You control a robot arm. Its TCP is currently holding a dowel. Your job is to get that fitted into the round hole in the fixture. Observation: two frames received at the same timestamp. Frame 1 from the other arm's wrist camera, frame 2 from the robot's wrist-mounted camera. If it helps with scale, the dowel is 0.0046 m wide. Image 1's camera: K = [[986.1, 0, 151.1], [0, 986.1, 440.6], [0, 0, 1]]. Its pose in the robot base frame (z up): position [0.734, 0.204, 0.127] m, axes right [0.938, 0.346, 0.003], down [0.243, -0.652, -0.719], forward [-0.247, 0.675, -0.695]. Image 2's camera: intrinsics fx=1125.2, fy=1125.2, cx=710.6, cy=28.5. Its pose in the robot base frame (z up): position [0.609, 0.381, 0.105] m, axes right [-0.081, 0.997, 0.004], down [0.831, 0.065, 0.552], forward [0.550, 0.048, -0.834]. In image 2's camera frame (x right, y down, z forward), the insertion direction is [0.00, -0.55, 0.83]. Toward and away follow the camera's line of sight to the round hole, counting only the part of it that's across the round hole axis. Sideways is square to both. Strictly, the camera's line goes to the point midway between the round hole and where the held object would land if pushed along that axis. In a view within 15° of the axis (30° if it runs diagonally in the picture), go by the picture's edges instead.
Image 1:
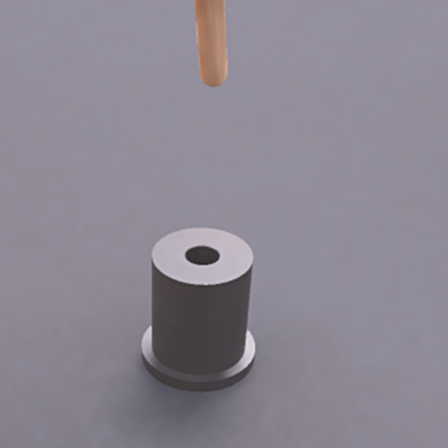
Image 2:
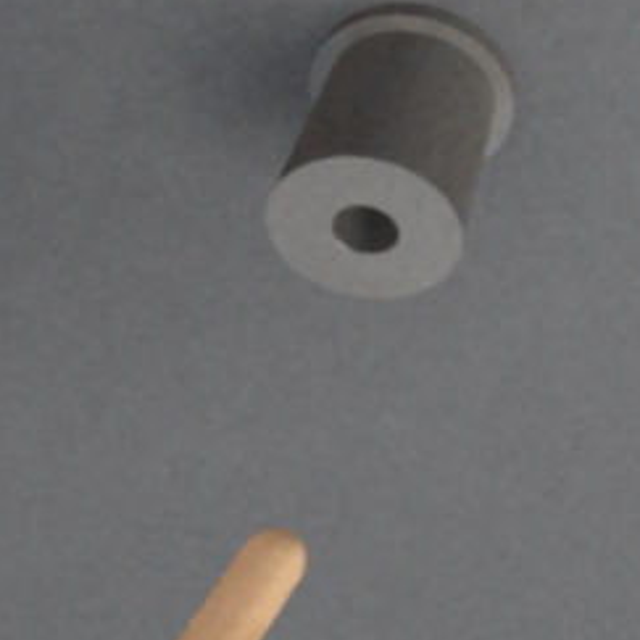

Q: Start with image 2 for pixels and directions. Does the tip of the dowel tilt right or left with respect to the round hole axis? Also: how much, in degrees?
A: 16.0° right
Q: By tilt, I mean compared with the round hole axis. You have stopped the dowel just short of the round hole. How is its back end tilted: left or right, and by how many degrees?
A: Left, 16.0°
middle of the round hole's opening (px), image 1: (202, 255)
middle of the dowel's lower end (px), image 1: (214, 83)
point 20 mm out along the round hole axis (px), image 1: (206, 156)
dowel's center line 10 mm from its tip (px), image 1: (211, 31)
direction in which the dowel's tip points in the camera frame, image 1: [0.10, 0.50, 0.86]
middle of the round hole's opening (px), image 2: (364, 231)
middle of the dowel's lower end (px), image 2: (290, 535)
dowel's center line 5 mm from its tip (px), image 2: (248, 597)
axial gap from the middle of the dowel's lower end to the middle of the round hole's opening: 3.20 cm
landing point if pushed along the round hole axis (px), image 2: (390, 232)
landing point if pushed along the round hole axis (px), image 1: (206, 248)
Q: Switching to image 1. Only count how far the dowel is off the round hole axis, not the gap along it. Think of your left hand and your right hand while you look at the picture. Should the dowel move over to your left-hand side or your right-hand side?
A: It should move over to the left-hand side.
